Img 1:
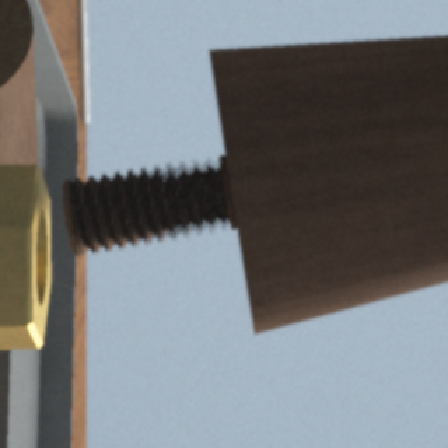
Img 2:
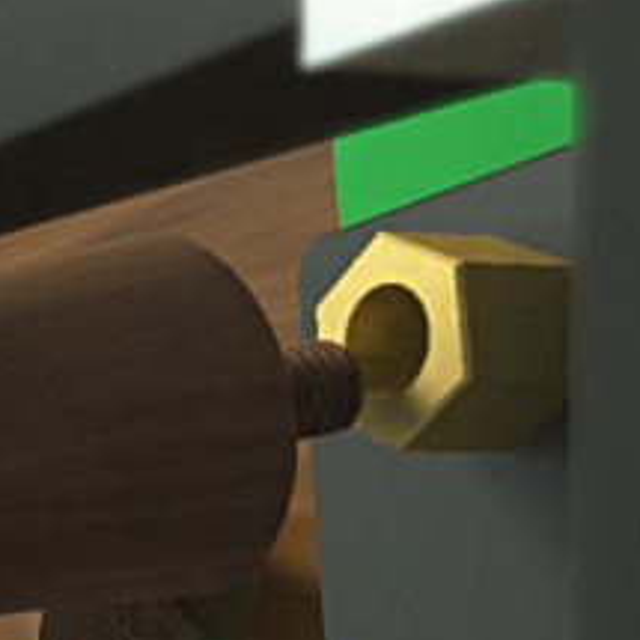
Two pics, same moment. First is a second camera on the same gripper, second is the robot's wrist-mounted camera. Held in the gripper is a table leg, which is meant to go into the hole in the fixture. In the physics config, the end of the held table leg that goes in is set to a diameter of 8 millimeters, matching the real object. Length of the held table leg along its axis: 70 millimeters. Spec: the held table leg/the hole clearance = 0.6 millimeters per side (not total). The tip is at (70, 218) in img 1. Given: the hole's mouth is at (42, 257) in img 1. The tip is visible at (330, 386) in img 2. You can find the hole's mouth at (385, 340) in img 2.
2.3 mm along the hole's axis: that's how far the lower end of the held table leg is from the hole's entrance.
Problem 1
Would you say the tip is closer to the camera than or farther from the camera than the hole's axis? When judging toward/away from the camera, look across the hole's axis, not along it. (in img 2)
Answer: Farther
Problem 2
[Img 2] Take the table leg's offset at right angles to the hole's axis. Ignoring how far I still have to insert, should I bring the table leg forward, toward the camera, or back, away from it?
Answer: I should bring it forward.
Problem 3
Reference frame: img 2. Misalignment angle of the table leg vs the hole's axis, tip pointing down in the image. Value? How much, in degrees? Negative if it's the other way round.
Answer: -9
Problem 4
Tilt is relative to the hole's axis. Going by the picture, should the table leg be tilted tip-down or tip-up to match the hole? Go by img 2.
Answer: tip-down
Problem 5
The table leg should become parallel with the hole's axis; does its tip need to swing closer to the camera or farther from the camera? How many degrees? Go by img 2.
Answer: Closer, 3 deg
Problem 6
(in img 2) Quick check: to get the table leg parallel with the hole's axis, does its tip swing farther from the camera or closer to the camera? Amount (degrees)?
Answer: Closer, 3 deg
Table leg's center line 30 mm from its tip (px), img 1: (369, 169)
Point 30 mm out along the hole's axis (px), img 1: (353, 253)
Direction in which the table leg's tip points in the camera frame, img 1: [-0.98, 0.16, -0.15]
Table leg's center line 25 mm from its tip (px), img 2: (61, 432)
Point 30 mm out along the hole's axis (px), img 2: (41, 331)
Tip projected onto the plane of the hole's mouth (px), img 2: (355, 386)
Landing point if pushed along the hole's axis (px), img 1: (46, 218)
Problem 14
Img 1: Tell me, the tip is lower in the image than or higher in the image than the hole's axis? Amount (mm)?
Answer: Higher, 3.8 mm
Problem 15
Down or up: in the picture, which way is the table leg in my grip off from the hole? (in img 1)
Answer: up
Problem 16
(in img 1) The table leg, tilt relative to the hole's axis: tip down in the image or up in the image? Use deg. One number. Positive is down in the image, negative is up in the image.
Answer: 9
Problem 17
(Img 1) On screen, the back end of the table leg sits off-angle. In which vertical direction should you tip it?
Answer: Down
